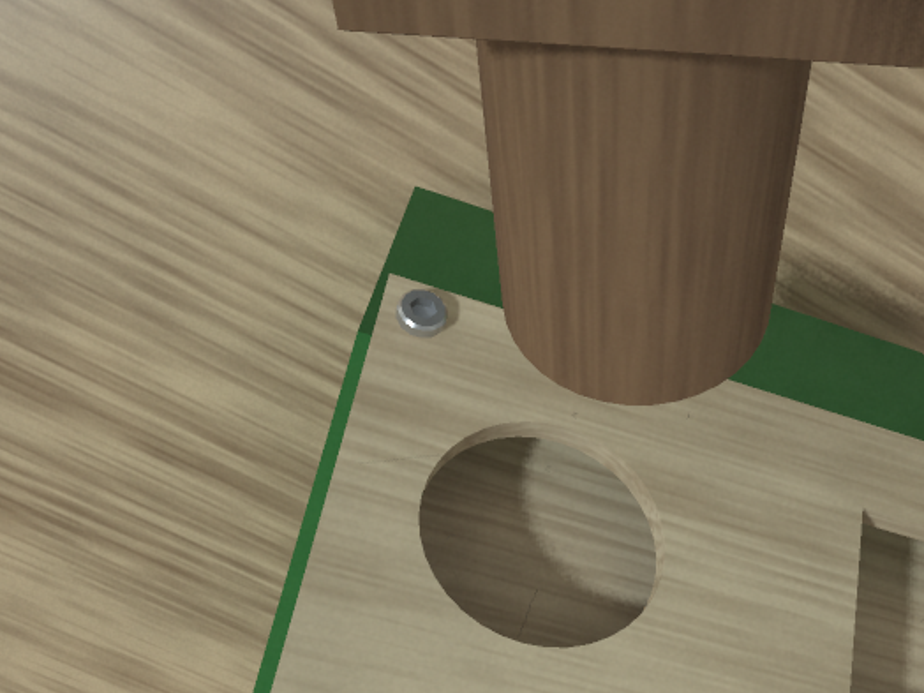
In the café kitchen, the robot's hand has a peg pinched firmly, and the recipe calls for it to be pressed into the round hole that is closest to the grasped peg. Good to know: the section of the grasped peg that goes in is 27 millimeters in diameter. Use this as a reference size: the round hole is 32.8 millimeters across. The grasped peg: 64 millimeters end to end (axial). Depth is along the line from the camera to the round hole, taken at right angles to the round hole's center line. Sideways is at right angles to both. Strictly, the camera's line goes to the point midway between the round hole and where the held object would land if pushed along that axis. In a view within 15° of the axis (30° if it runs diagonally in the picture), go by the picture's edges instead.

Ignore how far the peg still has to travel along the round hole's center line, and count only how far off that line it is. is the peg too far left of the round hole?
yes

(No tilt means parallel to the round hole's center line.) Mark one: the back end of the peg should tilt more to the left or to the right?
right

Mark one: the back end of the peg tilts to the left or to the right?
left

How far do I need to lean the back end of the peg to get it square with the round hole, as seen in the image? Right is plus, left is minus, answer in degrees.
15.9°

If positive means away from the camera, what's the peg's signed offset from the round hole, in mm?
+2 mm
